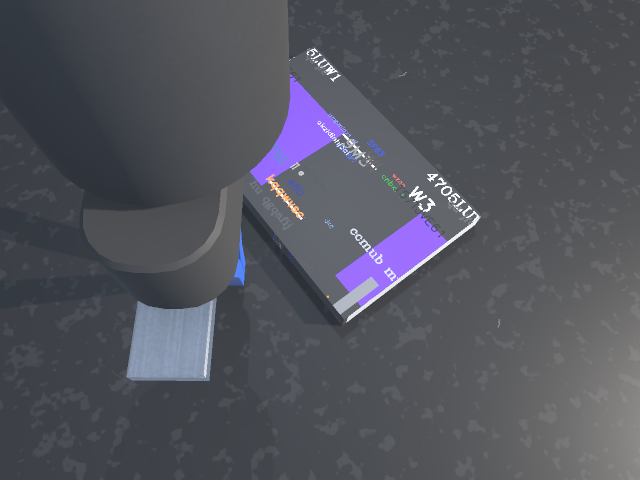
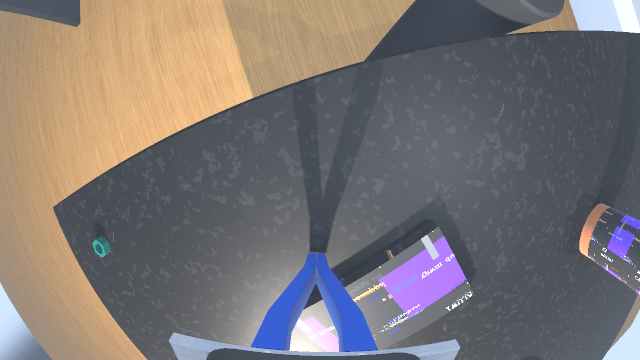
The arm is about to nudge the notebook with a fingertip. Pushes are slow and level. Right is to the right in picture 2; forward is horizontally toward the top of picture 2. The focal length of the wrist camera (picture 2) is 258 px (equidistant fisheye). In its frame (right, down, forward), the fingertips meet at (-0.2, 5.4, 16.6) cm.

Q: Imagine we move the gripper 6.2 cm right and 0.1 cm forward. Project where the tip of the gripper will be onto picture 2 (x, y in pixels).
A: (407, 257)

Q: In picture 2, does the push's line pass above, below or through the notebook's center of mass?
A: Above it

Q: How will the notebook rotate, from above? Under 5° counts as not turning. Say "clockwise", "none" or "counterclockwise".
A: clockwise
